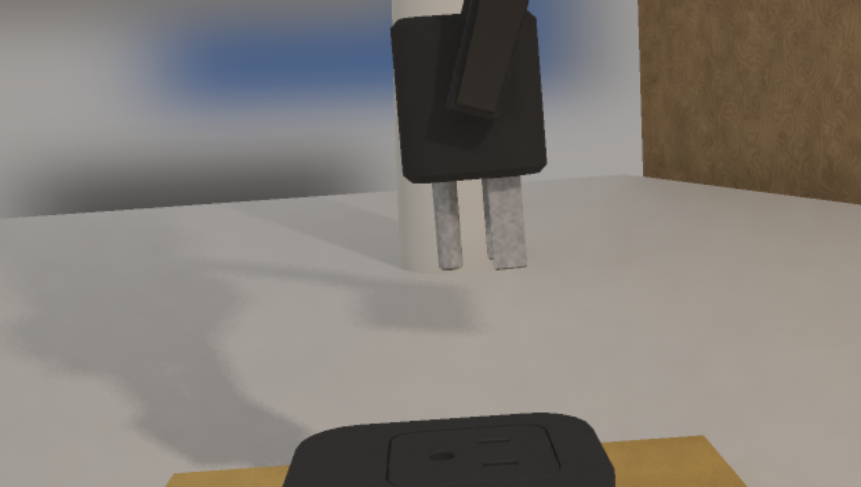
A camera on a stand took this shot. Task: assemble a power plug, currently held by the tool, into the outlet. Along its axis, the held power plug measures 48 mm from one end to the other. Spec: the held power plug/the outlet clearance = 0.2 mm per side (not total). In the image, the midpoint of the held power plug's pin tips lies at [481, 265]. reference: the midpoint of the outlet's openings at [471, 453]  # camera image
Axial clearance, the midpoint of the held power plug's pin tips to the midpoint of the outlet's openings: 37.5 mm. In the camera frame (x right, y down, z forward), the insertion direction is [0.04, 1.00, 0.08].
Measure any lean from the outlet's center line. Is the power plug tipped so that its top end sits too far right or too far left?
left
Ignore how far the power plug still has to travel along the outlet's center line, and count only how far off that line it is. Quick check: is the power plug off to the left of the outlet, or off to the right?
It's off to the right.
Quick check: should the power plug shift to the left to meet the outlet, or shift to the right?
It should shift to the left.
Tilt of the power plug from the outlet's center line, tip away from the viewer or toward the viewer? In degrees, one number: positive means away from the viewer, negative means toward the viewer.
0
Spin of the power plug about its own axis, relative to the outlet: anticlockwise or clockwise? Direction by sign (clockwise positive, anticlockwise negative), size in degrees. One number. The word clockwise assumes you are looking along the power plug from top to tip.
-1
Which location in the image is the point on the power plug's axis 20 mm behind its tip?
[472, 164]
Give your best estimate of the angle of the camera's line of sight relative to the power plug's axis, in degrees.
80
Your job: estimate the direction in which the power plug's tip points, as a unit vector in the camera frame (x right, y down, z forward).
[0.08, 0.99, 0.08]
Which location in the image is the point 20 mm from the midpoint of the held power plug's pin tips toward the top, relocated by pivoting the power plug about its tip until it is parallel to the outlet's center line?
[476, 164]
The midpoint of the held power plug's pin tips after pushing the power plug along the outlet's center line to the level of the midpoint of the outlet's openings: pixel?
[489, 452]
